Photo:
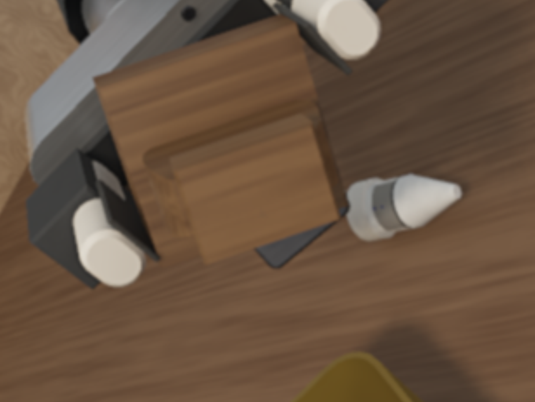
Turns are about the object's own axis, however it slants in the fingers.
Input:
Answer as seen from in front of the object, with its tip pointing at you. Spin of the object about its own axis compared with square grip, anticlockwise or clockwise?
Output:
Clockwise
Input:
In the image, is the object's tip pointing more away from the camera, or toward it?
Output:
Toward
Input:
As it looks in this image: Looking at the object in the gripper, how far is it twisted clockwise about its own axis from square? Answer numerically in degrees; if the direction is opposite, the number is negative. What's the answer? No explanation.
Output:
27
